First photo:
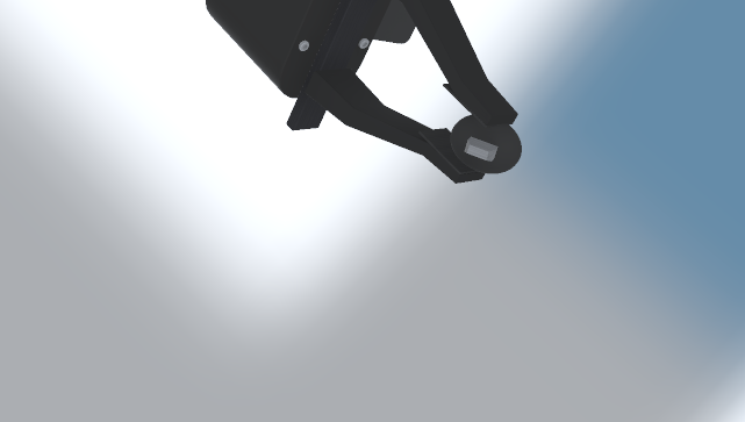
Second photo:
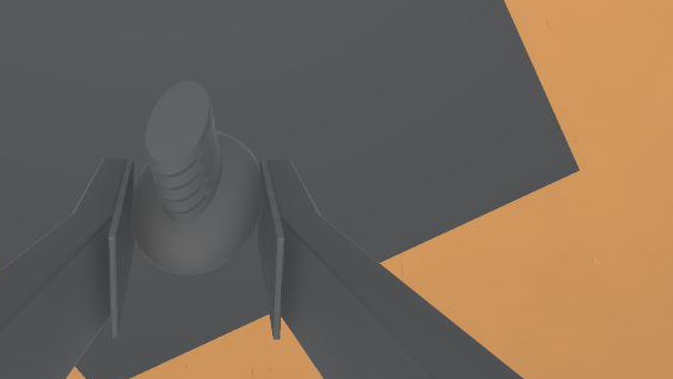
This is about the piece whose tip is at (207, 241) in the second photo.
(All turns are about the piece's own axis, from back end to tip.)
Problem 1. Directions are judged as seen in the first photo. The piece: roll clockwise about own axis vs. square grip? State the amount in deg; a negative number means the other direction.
-11
